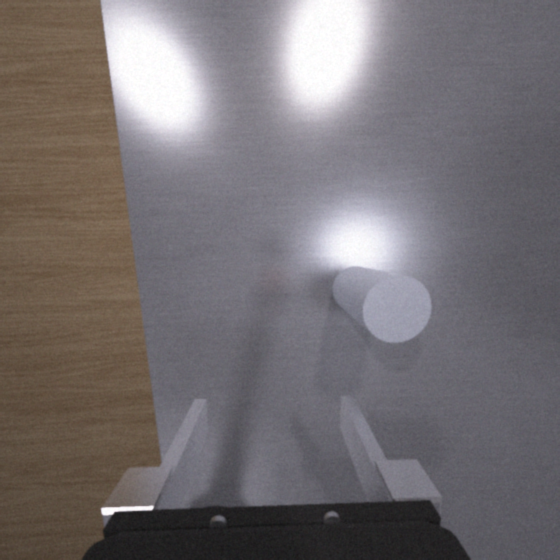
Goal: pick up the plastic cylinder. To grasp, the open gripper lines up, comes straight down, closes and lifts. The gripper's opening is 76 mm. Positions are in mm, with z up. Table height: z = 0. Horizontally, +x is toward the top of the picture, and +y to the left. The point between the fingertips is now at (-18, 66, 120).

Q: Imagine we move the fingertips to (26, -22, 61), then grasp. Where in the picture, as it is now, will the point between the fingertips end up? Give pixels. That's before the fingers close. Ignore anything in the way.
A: (382, 309)

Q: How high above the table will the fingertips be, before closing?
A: 61 mm

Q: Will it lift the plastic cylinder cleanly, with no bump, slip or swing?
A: Yes

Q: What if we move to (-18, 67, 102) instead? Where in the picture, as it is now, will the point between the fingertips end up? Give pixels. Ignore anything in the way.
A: (272, 393)

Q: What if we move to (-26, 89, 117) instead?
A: (234, 421)

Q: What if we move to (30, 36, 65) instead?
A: (312, 306)

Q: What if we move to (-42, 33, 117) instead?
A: (328, 443)

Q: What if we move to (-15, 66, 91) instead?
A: (274, 378)

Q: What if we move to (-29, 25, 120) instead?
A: (343, 428)

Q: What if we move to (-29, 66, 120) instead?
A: (274, 430)

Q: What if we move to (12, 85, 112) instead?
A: (241, 355)
